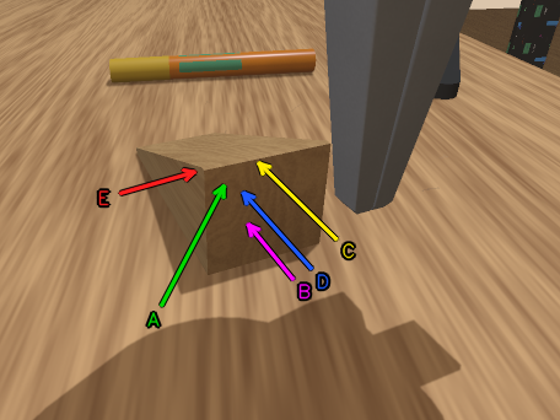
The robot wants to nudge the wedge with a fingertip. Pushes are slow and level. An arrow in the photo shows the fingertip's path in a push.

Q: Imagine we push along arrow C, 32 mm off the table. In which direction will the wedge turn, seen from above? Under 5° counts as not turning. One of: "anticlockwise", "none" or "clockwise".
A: none
